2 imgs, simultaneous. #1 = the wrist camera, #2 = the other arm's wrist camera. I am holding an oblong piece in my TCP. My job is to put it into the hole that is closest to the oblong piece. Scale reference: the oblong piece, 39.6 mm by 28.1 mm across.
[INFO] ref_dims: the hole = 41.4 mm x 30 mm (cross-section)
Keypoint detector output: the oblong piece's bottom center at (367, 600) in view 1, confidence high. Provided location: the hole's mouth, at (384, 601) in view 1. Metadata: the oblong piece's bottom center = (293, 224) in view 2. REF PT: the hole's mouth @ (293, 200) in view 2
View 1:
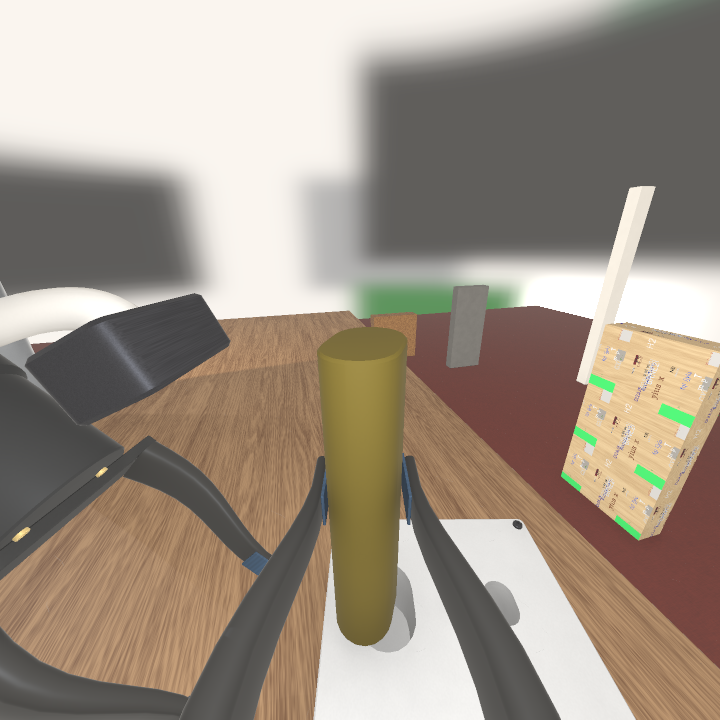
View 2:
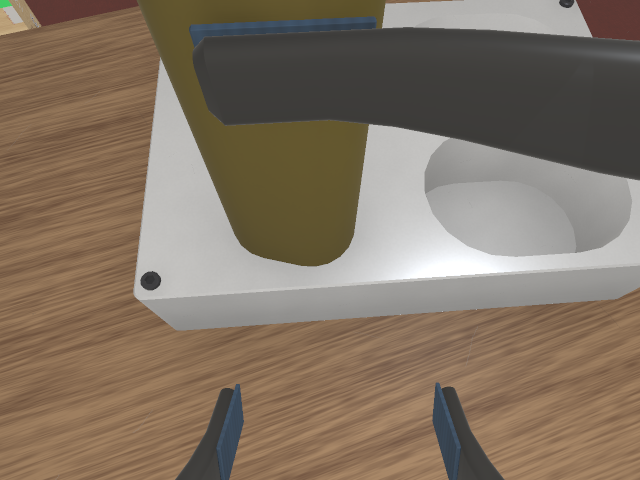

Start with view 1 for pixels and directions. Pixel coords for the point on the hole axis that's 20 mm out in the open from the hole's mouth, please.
(385, 576)

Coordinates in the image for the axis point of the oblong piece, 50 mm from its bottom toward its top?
(366, 531)

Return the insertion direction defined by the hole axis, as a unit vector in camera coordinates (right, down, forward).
[0.02, 0.93, 0.37]

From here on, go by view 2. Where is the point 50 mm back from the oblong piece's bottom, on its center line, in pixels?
(279, 119)

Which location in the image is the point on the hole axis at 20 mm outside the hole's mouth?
(289, 166)

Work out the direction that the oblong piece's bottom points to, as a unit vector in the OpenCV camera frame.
[-0.01, 0.42, 0.91]

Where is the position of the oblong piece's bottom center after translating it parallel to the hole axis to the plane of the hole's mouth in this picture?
(293, 225)

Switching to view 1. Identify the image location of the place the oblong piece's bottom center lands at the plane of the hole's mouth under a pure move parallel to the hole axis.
(367, 600)

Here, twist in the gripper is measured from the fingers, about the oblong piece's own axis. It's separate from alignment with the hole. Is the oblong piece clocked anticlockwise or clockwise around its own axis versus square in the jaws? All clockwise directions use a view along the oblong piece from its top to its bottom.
Clockwise

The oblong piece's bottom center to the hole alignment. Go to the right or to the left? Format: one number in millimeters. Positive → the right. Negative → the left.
9.1

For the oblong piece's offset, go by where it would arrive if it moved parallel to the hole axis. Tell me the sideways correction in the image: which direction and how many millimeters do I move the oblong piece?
Right, 9.1 mm

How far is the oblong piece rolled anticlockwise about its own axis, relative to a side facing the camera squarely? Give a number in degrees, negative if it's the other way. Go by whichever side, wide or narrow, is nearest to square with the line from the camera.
-17

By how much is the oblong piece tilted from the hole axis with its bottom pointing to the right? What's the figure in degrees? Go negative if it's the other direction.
0

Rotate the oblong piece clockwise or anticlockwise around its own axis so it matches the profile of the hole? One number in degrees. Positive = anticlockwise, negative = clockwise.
17

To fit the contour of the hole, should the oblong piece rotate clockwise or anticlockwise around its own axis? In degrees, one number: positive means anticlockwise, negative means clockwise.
17

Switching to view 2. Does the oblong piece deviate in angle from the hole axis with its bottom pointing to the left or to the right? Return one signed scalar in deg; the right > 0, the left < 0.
0

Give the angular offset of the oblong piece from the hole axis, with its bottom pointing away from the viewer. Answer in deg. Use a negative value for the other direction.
0

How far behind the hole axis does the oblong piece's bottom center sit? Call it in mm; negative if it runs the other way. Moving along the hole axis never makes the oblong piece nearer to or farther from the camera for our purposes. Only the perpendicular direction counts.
-9.1

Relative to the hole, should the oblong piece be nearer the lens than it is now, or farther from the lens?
Farther
